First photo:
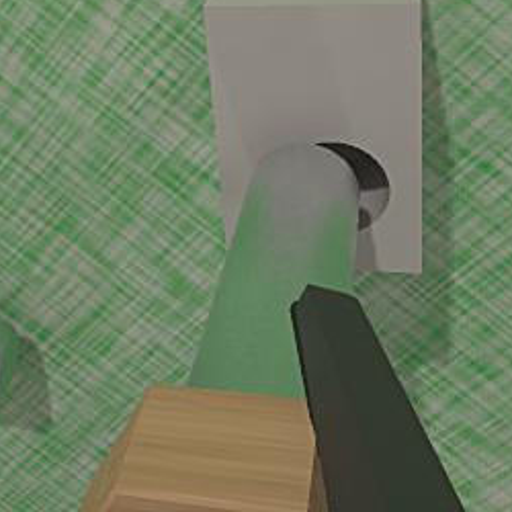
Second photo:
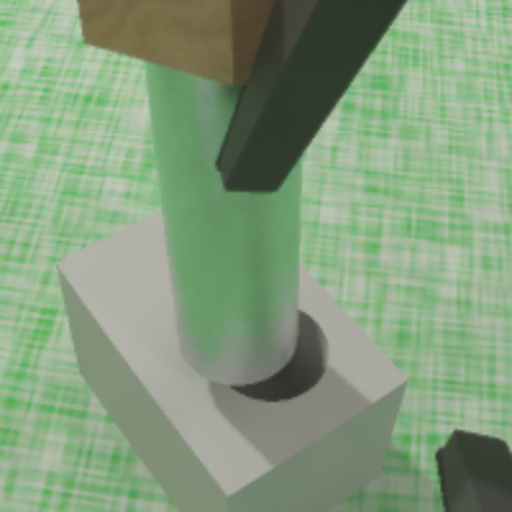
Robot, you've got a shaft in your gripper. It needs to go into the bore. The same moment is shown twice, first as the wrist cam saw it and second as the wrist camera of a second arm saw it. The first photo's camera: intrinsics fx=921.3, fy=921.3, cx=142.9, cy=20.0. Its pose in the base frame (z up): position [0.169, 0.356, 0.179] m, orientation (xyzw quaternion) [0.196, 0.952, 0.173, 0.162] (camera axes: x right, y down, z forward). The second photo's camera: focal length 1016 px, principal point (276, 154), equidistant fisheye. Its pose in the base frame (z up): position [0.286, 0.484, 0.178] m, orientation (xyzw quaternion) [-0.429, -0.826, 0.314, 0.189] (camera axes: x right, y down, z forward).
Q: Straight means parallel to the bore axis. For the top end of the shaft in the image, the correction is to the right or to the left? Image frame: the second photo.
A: right

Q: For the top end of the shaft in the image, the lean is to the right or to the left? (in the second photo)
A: left

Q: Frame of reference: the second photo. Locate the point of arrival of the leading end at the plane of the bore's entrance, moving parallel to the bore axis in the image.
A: (237, 353)

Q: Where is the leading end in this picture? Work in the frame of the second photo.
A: (238, 342)

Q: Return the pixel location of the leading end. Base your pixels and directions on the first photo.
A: (305, 186)

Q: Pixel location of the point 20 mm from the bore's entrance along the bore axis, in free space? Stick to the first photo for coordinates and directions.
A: (327, 259)

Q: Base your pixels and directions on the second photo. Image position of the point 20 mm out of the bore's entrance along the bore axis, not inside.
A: (276, 278)

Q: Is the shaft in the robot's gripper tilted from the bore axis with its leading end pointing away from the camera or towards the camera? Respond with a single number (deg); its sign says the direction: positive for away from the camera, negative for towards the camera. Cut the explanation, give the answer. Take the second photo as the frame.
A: -2

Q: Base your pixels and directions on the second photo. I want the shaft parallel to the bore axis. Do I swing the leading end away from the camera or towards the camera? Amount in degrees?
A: away, 2 degrees

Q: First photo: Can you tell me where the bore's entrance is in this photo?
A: (334, 188)

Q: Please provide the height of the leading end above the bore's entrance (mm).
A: 3.5 mm

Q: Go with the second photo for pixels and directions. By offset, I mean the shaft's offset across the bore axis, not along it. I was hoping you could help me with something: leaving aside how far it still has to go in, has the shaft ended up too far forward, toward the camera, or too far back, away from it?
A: forward

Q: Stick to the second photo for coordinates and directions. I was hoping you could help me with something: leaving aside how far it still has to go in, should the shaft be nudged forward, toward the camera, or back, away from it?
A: back

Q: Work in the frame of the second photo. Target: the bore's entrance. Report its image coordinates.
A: (270, 350)

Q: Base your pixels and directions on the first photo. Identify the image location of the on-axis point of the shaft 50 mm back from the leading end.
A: (266, 386)

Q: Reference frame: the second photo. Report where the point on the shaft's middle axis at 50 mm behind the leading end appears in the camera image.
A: (226, 107)

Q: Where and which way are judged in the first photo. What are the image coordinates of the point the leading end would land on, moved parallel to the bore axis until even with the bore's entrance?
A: (306, 175)

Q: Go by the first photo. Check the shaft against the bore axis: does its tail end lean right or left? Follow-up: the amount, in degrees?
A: left, 1 degree
